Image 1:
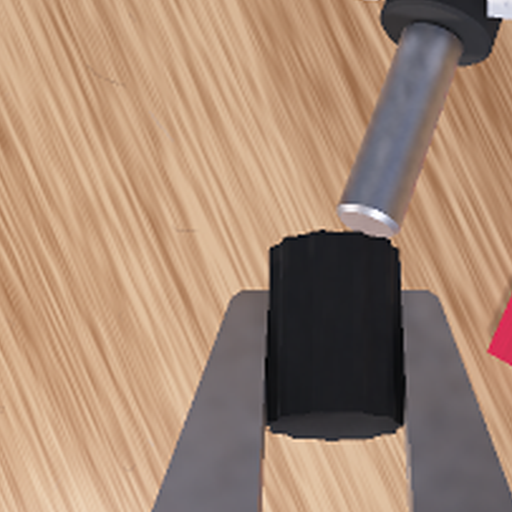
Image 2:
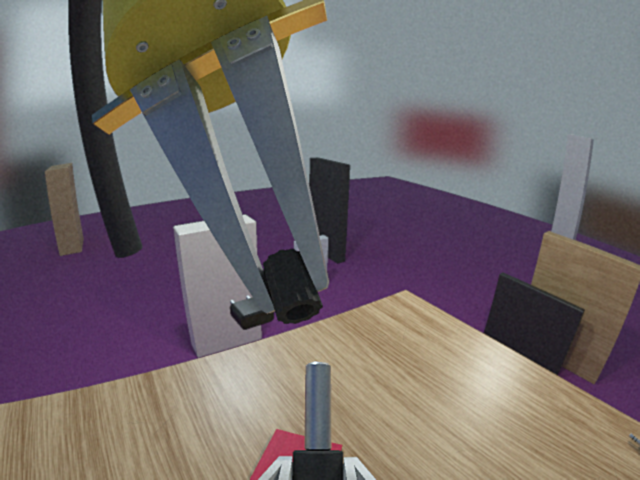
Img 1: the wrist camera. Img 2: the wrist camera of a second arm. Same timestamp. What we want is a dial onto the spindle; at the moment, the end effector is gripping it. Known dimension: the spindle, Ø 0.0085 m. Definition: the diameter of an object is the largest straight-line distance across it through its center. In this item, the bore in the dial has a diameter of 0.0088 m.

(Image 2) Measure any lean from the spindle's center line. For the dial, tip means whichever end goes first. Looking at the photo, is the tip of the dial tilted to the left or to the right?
To the right.

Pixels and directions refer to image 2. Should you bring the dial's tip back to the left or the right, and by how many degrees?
The left, 18°

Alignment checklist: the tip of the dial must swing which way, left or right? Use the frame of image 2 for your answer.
left

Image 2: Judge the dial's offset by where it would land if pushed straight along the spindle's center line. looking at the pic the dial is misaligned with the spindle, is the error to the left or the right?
to the left

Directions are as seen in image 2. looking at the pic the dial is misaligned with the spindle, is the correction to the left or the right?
to the right

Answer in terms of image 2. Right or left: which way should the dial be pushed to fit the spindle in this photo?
It should be pushed to the right.

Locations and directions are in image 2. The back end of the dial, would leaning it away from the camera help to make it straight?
No

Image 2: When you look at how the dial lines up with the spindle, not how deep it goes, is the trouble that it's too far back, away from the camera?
No
